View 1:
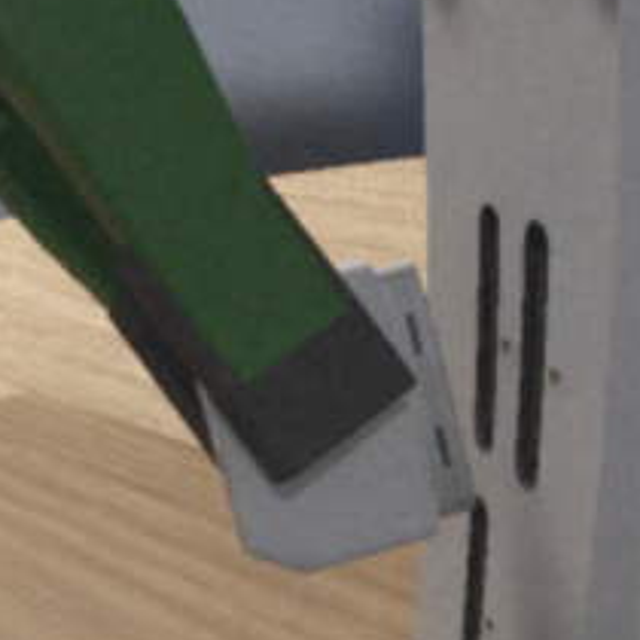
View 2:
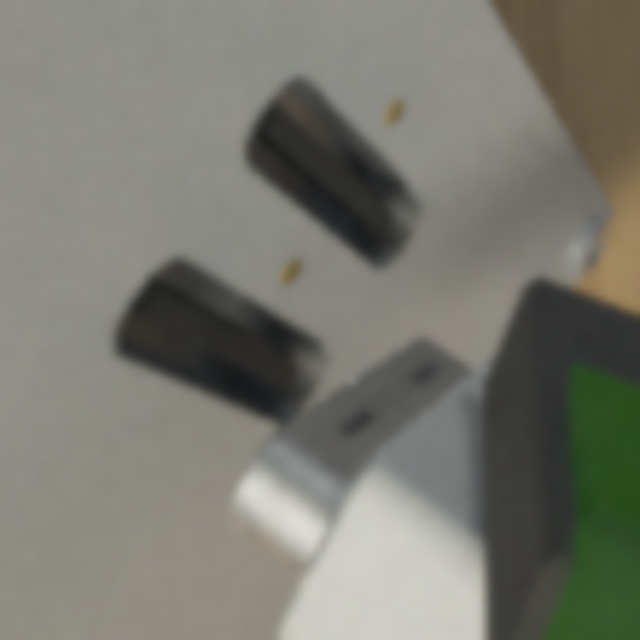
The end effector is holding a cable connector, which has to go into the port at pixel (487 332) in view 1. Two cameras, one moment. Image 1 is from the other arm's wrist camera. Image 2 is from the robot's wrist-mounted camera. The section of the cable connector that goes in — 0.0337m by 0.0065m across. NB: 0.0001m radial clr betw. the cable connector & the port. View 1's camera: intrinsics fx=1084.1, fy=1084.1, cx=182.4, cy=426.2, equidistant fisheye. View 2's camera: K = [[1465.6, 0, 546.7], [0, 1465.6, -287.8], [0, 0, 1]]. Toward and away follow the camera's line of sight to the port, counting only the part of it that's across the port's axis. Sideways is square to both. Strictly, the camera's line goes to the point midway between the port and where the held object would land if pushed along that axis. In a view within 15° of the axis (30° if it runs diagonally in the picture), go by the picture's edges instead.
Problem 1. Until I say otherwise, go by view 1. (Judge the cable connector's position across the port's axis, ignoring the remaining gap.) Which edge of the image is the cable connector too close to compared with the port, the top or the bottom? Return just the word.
bottom
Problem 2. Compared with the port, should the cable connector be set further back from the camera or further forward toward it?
Further forward
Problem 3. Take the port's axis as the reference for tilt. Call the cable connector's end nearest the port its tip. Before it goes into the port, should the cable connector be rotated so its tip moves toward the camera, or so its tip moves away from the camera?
It should be rotated so its tip moves away from the camera.
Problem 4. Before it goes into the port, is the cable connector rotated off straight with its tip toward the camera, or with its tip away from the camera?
It's rotated with its tip toward the camera.
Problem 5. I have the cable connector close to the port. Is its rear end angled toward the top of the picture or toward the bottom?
Bottom
